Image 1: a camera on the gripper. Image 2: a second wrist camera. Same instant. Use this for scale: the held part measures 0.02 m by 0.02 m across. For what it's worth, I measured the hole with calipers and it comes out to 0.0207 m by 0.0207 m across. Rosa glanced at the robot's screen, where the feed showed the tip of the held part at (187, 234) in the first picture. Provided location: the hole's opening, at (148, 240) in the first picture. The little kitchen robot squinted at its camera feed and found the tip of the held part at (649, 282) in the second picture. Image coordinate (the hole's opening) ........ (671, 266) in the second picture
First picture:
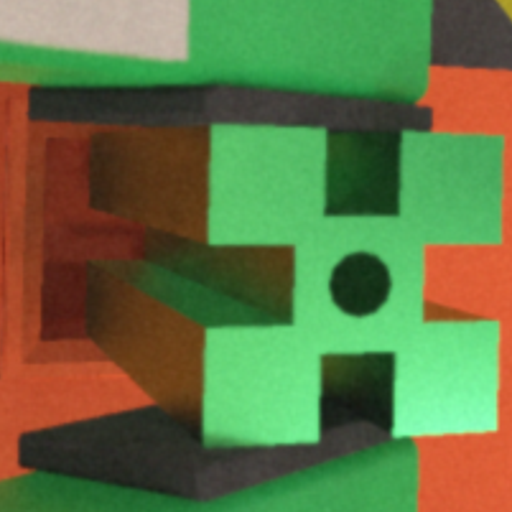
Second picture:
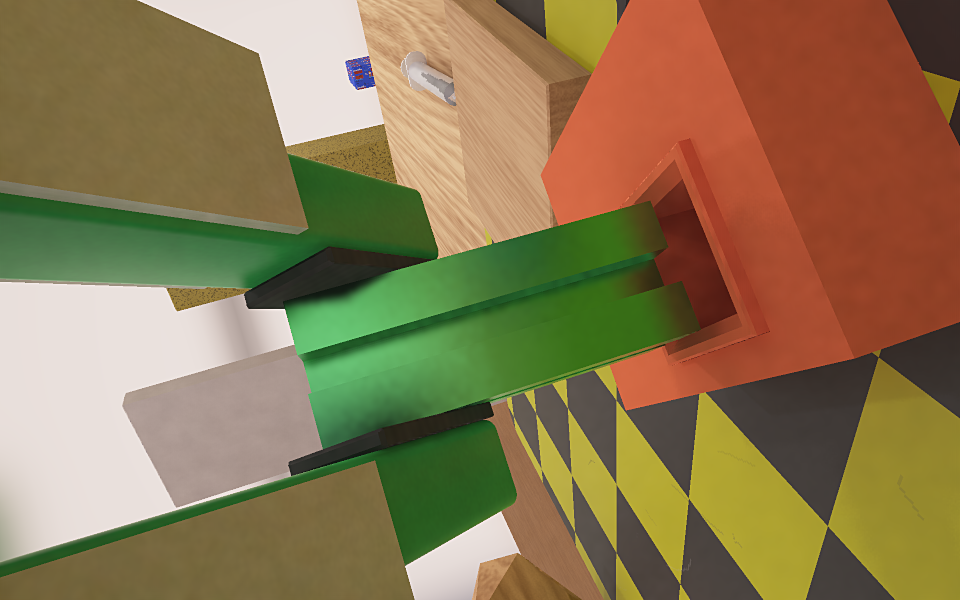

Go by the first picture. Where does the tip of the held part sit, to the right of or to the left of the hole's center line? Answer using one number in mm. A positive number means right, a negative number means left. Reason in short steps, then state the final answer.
Tip at (187, 234), hole at (148, 240)
Gap along the axis ≈ 2.6 mm
Pushed straight in, it lands at (182, 232)
Its miss has a component of 33.7 px right
Scale that way ≈ 9.68 px/mm
Offset = 33.7 / 9.68 = 3.5 mm
So: +3.5
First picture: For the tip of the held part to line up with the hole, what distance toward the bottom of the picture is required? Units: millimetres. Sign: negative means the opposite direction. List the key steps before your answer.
Tip at (187, 234), hole at (148, 240)
Gap along the axis ≈ 2.6 mm
Pushed straight in, it lands at (182, 232)
Its miss has a component of 7.1 px toward the top of the picture
Scale that way ≈ 9.63 px/mm
Offset = 7.1 / 9.63 = 0.7 mm
So: +0.7
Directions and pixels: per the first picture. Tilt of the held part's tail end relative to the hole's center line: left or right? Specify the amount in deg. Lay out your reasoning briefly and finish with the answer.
Tip at (187, 234)
50 mm back along its center line: (342, 279)
If it were straight, that would be at (342, 279)
The difference has a component of 0.0 px right
At about 14.16 px/mm, that's 0.0 / 14.16 = 0.0 mm
Its tail end leans asin(0.0 / 50) = 0° that way
So: 0°
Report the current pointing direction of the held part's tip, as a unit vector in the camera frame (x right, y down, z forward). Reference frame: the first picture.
[-0.39, -0.01, 0.92]
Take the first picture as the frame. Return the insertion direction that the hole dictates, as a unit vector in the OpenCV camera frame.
[-0.39, -0.01, 0.92]
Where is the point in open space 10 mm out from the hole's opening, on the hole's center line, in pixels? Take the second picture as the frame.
(612, 284)
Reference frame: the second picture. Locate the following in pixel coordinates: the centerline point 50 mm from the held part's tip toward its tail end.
(336, 376)
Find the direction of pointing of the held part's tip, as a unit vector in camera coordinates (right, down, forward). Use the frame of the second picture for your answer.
[0.94, -0.27, 0.19]
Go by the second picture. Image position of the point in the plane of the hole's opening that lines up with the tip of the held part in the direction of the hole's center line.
(664, 277)
